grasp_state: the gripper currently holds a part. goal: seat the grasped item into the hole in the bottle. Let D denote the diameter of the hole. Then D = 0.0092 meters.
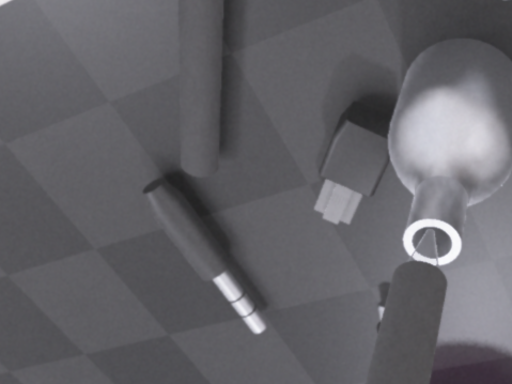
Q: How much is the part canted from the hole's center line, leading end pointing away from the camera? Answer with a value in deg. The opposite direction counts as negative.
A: 0
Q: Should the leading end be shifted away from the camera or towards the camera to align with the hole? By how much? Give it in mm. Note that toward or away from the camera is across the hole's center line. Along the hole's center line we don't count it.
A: 4.5 mm away
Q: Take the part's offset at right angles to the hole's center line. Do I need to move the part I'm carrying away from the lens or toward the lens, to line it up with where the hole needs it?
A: I need to move it away from the lens.
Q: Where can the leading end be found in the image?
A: (430, 231)
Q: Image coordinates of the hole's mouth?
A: (432, 242)
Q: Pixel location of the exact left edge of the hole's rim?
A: (411, 238)
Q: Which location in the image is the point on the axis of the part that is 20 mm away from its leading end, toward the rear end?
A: (417, 293)
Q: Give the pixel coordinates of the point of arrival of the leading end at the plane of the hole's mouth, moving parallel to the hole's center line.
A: (431, 226)
